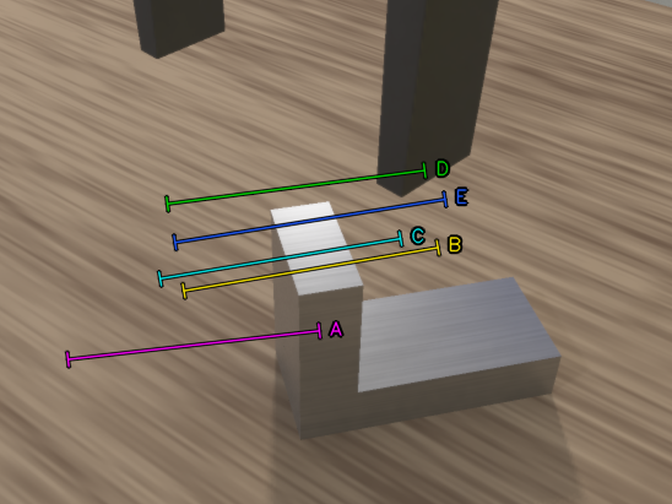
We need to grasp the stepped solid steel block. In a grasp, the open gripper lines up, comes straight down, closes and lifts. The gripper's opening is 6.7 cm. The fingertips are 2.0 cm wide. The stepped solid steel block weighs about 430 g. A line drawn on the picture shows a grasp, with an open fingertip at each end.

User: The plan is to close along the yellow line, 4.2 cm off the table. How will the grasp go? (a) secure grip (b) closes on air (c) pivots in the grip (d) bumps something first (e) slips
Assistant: a
